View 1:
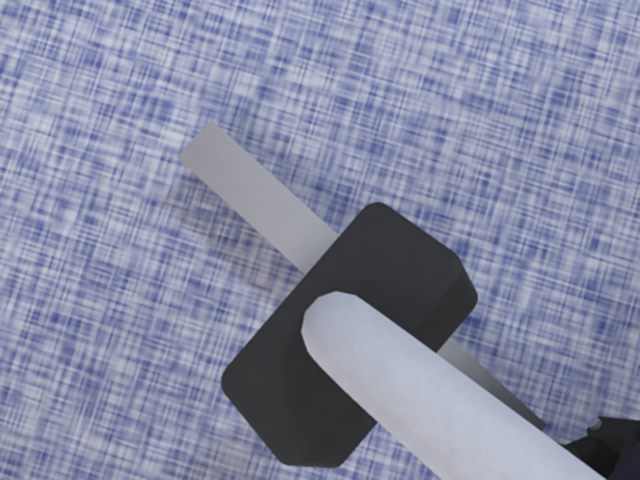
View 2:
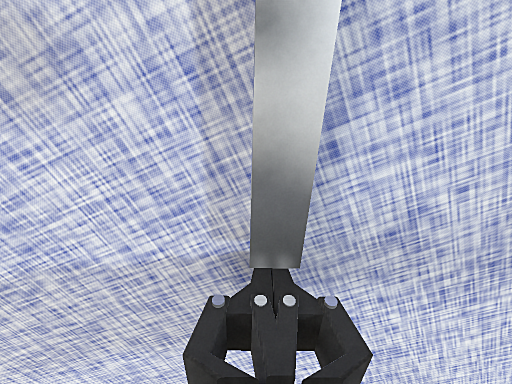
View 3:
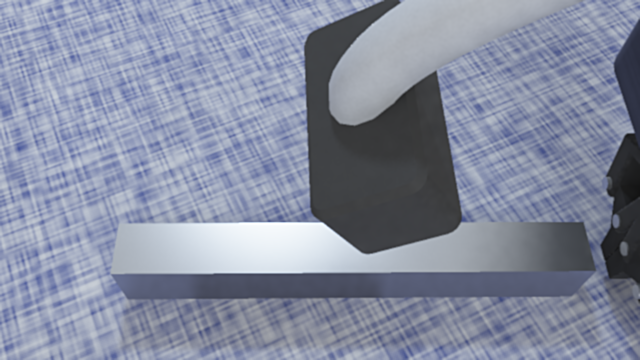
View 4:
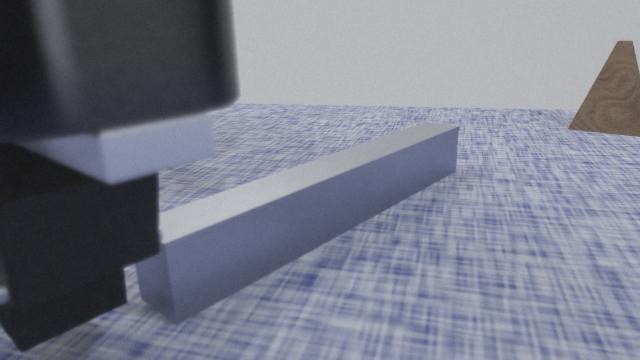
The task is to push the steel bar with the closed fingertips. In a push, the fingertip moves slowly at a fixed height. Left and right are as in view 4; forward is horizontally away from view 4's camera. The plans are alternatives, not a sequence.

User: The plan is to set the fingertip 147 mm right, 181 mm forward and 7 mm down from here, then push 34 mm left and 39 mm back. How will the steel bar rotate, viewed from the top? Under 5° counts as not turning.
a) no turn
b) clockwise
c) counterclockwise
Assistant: a

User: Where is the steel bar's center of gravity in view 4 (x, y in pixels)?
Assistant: (342, 189)

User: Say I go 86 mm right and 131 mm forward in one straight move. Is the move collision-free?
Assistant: No.
